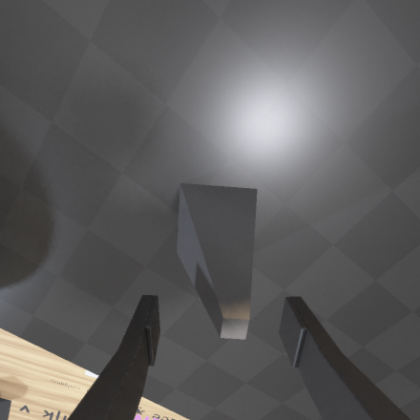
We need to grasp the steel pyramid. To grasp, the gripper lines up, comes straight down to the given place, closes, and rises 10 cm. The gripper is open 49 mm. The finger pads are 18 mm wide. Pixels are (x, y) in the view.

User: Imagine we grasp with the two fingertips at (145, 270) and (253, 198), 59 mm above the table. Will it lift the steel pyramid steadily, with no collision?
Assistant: No
